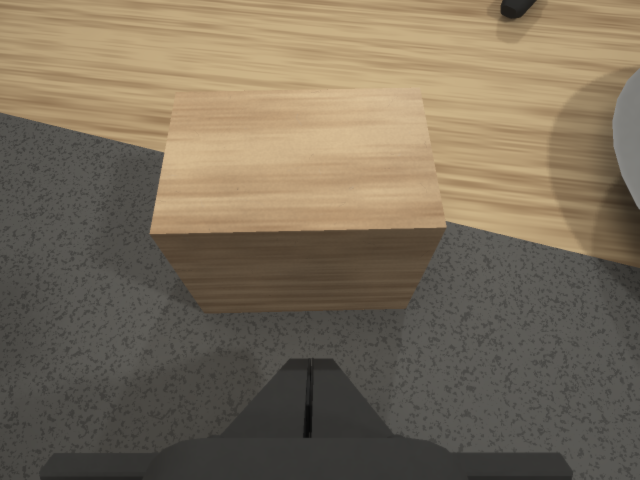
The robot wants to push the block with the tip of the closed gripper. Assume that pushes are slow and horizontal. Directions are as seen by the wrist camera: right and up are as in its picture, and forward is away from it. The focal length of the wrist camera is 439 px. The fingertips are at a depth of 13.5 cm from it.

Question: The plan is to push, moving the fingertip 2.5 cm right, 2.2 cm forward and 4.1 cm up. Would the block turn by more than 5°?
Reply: Yes.

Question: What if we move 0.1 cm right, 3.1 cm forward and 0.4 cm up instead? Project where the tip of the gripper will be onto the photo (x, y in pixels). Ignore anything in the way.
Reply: (315, 337)

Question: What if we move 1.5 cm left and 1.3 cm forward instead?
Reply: (268, 362)

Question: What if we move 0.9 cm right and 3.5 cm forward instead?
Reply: (335, 346)

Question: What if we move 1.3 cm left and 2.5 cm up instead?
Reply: (267, 292)

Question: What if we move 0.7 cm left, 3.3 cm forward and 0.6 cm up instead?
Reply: (294, 331)

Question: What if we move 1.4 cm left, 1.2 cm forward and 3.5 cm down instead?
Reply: (269, 469)

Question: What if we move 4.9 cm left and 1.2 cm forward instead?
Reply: (164, 363)
